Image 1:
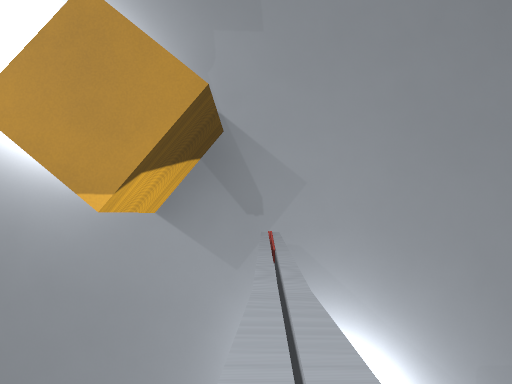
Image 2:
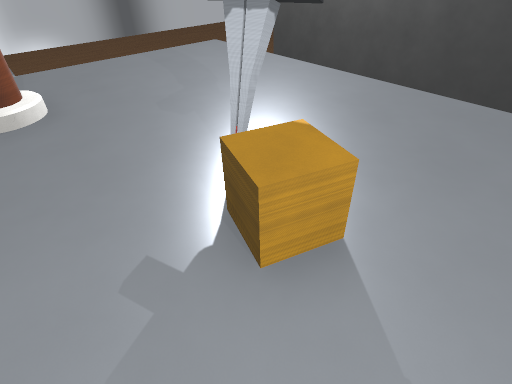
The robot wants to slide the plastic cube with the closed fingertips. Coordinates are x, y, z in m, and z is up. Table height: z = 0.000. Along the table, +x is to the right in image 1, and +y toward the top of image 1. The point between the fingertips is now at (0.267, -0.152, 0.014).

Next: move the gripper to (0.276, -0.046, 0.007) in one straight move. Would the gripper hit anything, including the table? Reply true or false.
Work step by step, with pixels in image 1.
Path of the gripper's tip: (269, 237) to (284, 42)
Height above the table: 0.014 m to 0.007 m
Nothing is in the way.
Answer: false
